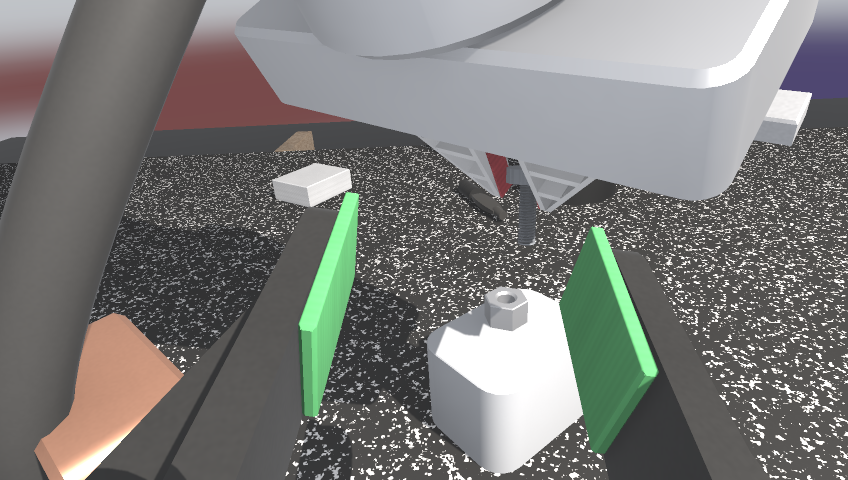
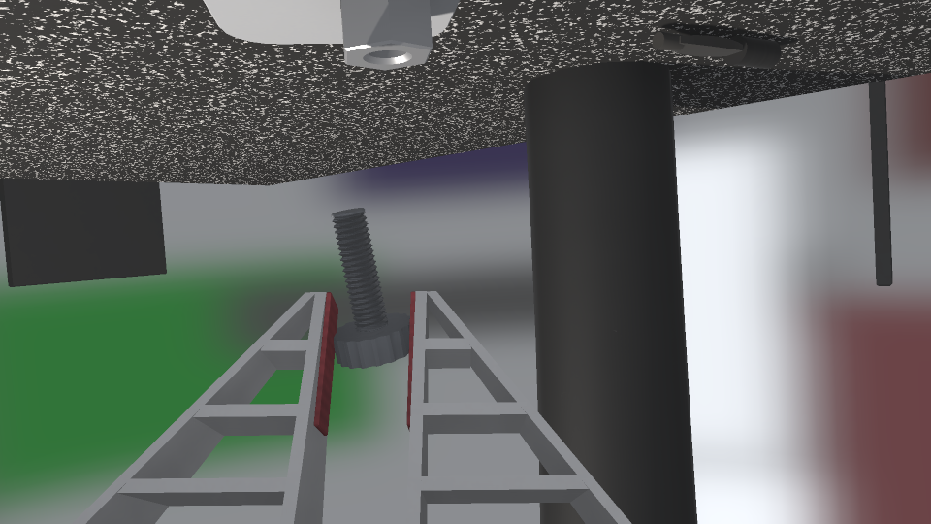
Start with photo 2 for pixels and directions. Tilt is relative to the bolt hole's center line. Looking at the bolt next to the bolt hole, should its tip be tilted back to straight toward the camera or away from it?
Its tip should be tilted back away from the camera.
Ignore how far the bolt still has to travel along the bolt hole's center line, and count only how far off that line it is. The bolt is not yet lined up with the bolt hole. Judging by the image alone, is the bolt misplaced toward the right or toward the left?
Toward the left
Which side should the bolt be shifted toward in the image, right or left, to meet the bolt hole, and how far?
Right, 8.4 mm
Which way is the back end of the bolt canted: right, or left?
It's canted right.
